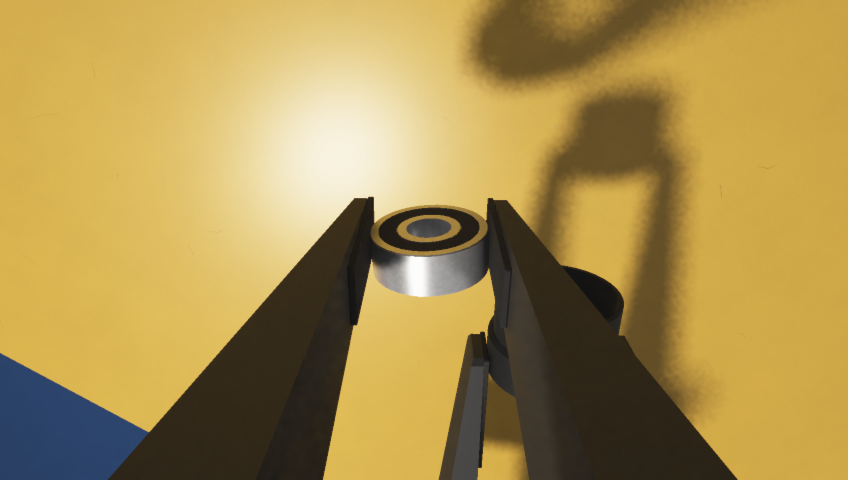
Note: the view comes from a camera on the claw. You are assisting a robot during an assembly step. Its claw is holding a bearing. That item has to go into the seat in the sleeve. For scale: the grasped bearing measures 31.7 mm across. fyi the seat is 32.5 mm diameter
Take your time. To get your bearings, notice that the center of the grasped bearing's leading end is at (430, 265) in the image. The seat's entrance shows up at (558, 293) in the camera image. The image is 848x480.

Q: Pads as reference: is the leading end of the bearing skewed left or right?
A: right
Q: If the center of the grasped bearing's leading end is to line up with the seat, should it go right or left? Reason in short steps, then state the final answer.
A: Leading end at (430, 265), seat at (558, 293)
Gap along the axis ≈ 8.4 mm
Pushed straight in, it lands at (430, 291)
Its miss has a component of 127.9 px left
Scale that way ≈ 3.59 px/mm
Offset = 127.9 / 3.59 = 35.6 mm
=> right
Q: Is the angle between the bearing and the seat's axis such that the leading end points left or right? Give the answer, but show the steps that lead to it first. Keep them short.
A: Leading end at (430, 265)
10 mm back along its center line: (429, 232)
If it were straight, that would be at (431, 232)
The difference has a component of 2.3 px left
At about 3.72 px/mm, that's 2.3 / 3.72 = 0.6 mm
Its tail end leans asin(0.6 / 10) = 3° that way, so its leading end points right
=> right
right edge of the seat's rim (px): (618, 298)
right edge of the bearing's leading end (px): (488, 266)
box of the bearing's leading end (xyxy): [373, 239, 488, 296]
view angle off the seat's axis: 60 degrees
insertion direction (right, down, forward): [-0.01, 0.90, 0.43]
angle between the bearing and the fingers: 89 degrees
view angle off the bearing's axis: 61 degrees
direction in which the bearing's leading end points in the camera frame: [0.06, 0.89, 0.45]
